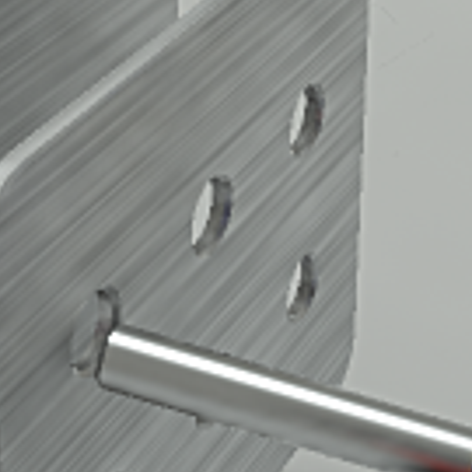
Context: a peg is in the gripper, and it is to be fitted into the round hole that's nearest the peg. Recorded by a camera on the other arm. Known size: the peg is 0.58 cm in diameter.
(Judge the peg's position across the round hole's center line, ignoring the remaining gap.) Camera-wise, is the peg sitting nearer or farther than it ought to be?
nearer
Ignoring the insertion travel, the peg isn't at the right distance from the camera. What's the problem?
It's too close to the camera.
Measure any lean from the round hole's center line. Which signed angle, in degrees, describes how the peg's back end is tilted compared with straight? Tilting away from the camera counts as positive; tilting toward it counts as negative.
+14.5°
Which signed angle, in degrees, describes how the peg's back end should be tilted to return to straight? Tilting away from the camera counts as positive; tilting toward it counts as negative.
-14.5°
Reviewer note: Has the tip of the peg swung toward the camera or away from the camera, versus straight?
The tip has swung 14.5° toward the camera.
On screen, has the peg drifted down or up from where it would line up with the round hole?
Down
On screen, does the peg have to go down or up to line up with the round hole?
Up
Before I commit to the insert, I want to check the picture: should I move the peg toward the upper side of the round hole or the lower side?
Move it toward the upper side in the picture.
